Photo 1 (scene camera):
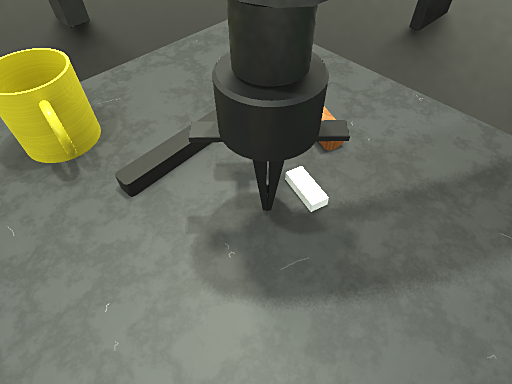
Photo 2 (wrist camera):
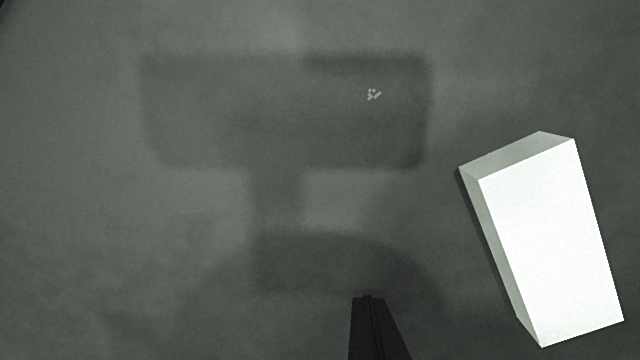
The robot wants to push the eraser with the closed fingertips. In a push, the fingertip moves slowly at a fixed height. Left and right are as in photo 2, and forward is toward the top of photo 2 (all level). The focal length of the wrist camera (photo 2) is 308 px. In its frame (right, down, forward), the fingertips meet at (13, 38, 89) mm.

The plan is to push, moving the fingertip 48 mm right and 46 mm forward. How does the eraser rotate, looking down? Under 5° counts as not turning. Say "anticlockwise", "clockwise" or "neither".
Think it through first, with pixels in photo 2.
The push goes from (366, 311) to (575, 156).
In photo 2, it goes mostly right.
The center of mass is at (540, 243).
The push's line passes above the center of mass.
Pushing right, above the center of mass, turns it clockwise.
Answer: clockwise
